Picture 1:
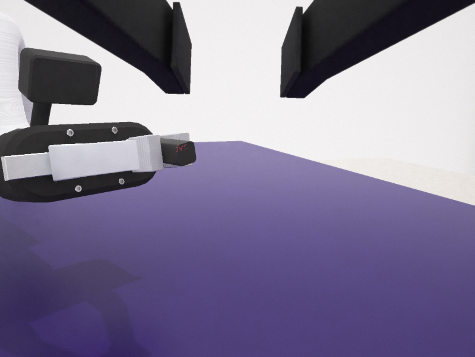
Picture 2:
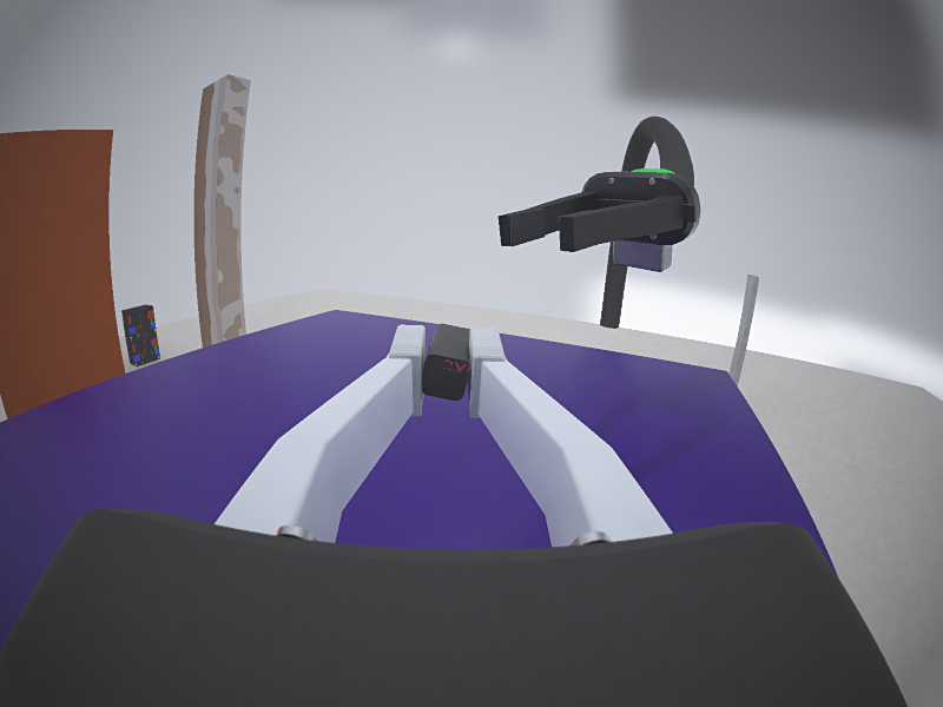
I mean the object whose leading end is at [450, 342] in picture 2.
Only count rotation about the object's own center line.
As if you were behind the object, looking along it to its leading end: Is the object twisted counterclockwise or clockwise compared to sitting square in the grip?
Clockwise

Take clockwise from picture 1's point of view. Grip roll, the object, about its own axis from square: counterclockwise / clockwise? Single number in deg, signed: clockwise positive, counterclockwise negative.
-10

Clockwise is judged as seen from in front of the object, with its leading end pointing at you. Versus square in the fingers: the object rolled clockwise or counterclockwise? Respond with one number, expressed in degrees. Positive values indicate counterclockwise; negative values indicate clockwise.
10
